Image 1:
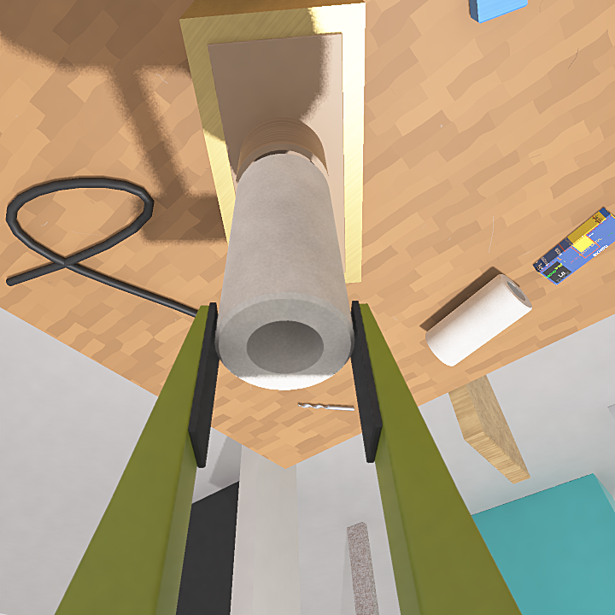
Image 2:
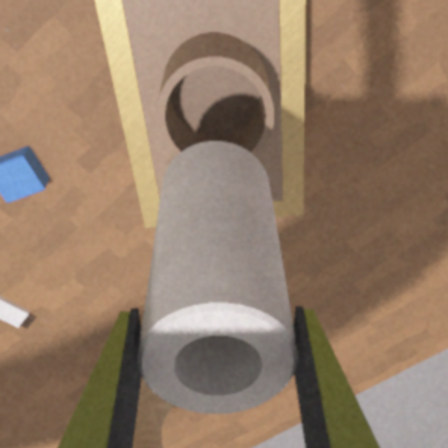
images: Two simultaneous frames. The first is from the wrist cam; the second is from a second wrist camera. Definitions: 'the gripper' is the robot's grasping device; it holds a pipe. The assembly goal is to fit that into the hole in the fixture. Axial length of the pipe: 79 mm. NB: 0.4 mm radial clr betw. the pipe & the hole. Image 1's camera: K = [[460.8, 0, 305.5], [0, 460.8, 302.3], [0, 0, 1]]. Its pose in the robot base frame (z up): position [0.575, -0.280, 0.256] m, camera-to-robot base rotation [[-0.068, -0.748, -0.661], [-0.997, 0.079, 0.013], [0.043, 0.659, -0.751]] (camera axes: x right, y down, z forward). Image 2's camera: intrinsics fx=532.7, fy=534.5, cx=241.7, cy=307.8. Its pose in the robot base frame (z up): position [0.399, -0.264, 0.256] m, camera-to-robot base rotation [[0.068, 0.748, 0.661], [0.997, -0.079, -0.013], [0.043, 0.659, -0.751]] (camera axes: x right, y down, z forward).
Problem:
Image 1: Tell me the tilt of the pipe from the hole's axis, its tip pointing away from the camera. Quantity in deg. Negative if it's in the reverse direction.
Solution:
0.0
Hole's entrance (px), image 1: [282, 189]
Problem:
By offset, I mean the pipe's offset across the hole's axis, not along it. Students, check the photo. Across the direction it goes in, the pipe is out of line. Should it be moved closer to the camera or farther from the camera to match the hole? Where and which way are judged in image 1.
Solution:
Farther
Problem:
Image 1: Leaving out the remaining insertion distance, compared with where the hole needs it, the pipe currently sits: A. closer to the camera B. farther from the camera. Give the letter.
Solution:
A
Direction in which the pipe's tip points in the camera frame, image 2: [-0.04, -0.66, 0.75]
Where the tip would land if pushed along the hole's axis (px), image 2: [215, 151]
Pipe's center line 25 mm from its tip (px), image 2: [216, 234]
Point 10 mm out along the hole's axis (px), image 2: [215, 130]
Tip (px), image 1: [283, 198]
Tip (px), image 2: [216, 192]
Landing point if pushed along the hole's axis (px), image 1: [282, 163]
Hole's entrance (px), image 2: [215, 119]
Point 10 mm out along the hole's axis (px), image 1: [282, 200]
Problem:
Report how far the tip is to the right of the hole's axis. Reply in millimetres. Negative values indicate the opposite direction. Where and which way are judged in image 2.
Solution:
-0.2
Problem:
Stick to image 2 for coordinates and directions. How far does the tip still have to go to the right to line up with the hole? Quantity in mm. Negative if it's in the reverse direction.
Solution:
0.2
